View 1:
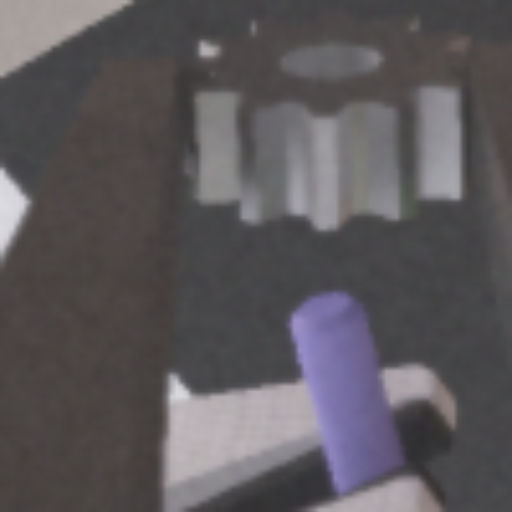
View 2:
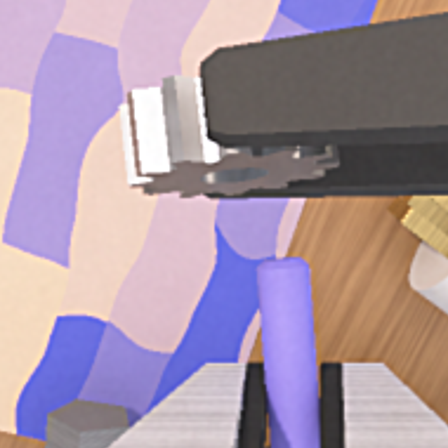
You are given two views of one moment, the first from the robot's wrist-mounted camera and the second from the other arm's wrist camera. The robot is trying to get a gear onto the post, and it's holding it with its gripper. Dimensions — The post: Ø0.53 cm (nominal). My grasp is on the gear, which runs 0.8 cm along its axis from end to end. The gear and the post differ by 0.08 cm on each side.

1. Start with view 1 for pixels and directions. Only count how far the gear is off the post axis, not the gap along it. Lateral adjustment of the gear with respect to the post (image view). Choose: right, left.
Left
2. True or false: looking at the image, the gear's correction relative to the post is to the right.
False
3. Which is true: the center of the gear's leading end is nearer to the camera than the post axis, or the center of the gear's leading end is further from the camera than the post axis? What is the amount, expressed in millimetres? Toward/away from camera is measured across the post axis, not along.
further, 3.5 mm
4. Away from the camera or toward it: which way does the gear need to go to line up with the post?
toward
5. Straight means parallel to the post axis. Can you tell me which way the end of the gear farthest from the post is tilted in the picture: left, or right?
Right
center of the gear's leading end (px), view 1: (334, 168)
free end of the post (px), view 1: (324, 306)
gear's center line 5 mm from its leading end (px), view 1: (331, 102)
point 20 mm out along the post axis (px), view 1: (253, 49)
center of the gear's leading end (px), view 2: (234, 175)
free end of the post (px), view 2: (282, 259)
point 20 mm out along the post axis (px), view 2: (266, 54)
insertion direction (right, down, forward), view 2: [0.07, 0.98, 0.17]
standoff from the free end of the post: 8.6 mm
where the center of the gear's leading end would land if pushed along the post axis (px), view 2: (241, 260)
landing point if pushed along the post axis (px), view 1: (362, 273)
